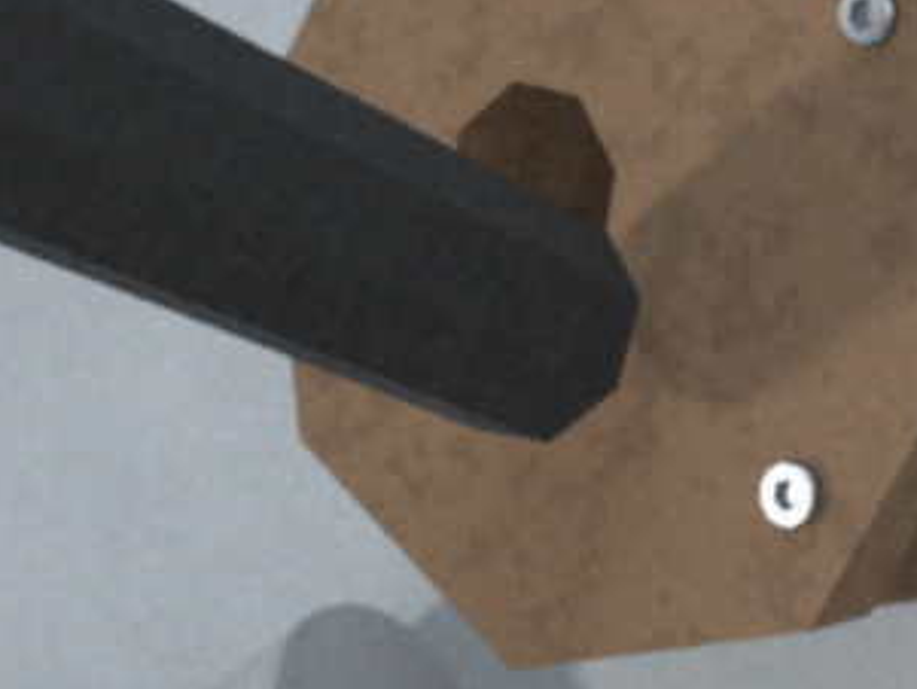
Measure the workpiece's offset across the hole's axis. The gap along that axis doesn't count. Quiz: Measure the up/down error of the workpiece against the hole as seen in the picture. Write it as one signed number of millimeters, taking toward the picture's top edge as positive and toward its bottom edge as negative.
-9.7 mm
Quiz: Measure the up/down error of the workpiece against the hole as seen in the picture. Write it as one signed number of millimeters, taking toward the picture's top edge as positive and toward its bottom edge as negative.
-9.7 mm
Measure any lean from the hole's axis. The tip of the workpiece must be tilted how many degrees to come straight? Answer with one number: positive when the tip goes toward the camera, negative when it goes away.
+6°
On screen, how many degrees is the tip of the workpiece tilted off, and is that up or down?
17°, down
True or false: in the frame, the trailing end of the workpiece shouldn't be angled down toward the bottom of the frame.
False
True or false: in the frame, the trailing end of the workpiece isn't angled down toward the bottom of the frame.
True
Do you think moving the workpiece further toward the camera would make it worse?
Yes
